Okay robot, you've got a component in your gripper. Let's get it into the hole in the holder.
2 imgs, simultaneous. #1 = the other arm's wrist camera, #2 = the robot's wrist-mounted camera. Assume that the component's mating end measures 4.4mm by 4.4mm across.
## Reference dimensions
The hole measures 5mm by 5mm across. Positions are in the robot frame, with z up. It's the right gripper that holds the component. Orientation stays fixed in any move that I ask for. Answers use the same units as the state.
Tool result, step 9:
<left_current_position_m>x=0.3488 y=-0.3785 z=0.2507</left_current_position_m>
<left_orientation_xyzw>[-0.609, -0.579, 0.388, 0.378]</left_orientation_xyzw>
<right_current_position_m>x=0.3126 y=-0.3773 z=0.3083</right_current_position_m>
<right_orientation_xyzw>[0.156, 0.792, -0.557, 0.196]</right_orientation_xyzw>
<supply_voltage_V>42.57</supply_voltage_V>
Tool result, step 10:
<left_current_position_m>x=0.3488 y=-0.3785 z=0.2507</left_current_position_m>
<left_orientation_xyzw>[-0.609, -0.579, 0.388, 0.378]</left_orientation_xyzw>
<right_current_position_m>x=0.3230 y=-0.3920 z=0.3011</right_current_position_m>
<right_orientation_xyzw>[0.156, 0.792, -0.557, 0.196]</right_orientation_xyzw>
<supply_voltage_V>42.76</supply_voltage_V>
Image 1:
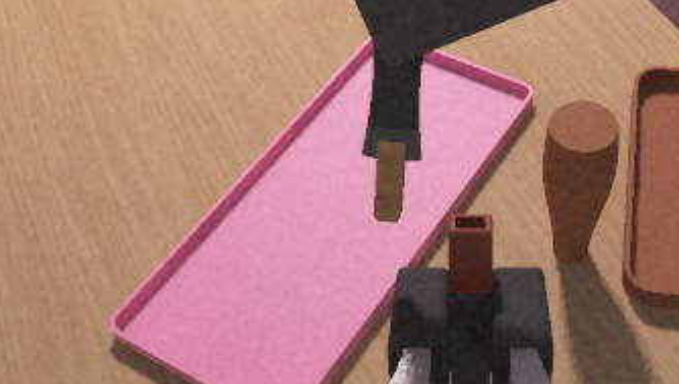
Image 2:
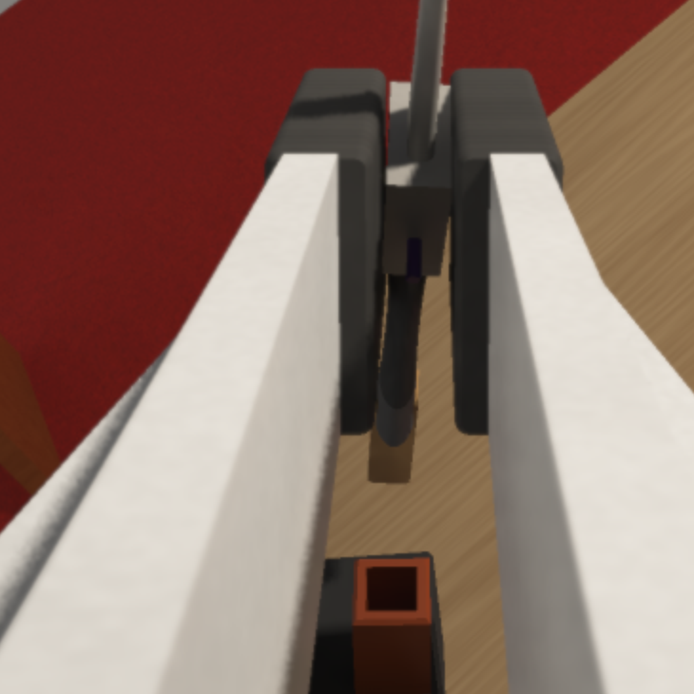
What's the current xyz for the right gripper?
x=0.3230 y=-0.3920 z=0.3011
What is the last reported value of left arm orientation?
[-0.609, -0.579, 0.388, 0.378]
